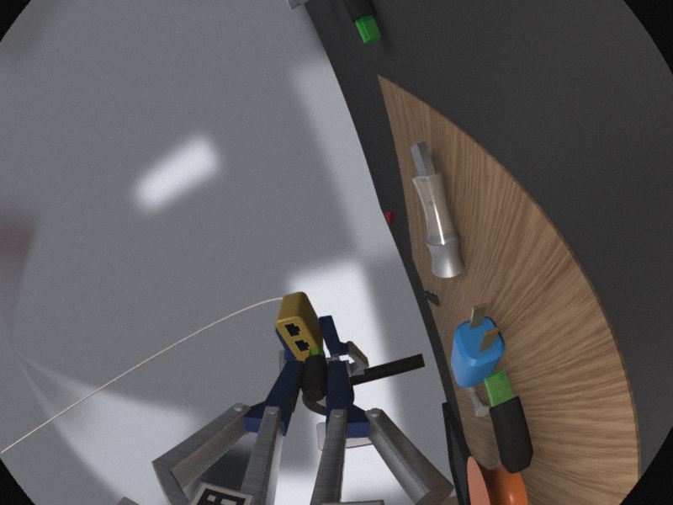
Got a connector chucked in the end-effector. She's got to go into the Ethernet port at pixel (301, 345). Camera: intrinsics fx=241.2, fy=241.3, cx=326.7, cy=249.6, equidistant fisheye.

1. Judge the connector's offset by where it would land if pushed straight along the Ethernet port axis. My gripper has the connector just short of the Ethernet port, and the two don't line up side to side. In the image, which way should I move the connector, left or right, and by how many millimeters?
Left, 12 mm

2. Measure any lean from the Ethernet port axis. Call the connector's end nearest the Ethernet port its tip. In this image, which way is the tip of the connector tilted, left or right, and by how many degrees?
Right, 2 degrees

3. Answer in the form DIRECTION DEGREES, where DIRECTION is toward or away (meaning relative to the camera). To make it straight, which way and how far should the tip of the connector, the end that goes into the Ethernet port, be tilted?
toward 21

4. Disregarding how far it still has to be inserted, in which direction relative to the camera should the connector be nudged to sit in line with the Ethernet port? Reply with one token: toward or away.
away

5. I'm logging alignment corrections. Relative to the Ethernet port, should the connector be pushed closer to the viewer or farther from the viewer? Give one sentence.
It should be pushed farther from the viewer.
